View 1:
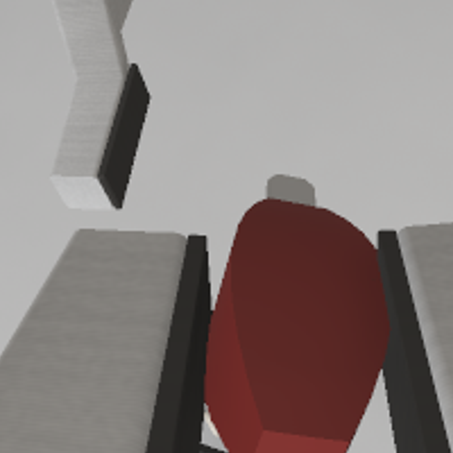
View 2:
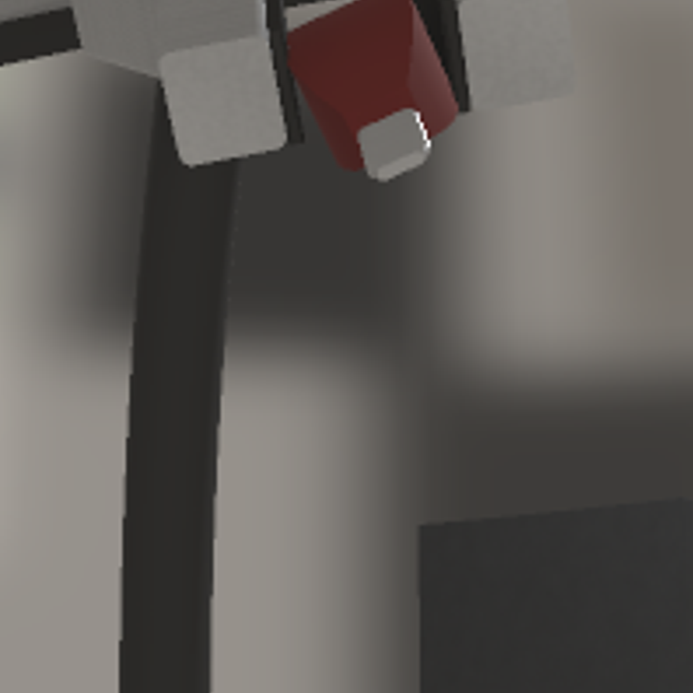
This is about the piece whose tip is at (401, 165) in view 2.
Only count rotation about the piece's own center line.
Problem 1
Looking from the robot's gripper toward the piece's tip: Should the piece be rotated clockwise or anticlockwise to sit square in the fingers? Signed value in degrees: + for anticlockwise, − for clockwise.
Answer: +15
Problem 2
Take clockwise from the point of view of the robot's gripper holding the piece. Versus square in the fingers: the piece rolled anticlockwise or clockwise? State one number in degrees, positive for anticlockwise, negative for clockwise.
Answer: -15
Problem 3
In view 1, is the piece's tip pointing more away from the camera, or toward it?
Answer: away
